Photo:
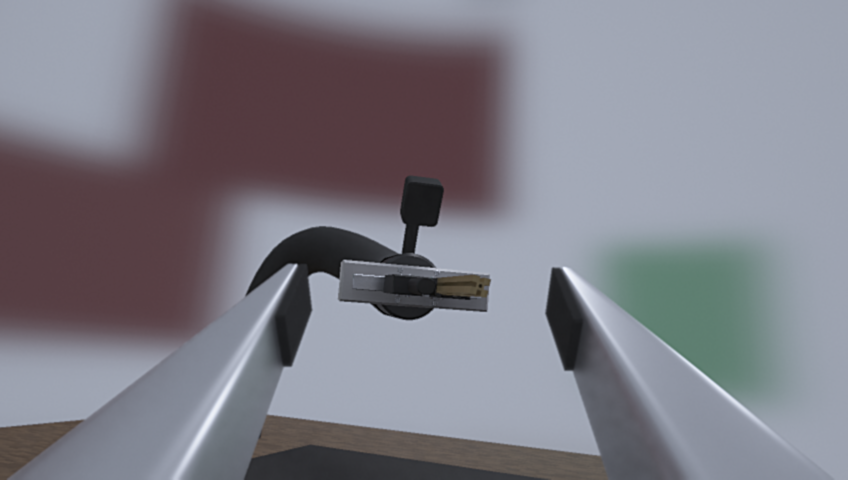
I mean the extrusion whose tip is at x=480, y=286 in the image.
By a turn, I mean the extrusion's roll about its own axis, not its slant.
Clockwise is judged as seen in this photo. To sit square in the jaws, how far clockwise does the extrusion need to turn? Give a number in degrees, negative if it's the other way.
-11

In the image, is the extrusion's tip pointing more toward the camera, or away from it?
toward
